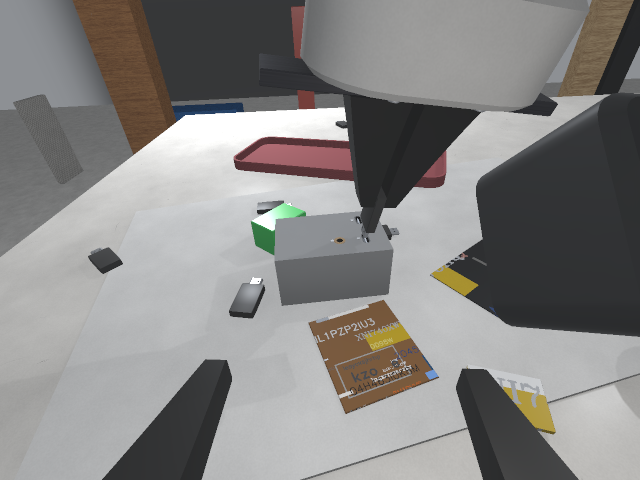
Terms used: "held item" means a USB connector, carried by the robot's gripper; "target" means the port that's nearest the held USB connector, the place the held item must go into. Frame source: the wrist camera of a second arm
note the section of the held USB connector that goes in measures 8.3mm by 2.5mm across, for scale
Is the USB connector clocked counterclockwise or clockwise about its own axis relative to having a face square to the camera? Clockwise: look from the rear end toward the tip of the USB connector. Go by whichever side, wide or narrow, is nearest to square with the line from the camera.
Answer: Counterclockwise
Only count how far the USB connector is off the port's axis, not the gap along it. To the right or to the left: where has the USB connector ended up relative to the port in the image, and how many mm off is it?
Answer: To the left, 1 mm
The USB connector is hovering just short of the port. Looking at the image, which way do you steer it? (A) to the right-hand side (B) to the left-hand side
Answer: A
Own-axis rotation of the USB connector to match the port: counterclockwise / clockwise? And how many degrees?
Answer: Unclear from this view: somewhere between 9 deg clockwise and 21 deg counterclockwise. I'd look again from closer, or from another side.
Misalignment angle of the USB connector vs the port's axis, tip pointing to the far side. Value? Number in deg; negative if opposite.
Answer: 7
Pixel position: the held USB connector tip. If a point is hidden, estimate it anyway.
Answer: x=364, y=233
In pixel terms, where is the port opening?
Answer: x=365, y=238
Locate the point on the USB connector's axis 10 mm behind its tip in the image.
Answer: x=368, y=220
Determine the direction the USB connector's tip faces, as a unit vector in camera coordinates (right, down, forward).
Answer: [-0.15, 0.71, 0.69]
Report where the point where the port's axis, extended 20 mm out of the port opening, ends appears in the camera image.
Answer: x=366, y=209
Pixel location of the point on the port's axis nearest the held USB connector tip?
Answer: x=365, y=233
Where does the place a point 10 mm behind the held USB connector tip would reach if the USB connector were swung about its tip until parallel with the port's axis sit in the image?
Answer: x=364, y=219
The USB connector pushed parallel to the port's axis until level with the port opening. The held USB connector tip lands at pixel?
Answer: x=363, y=238
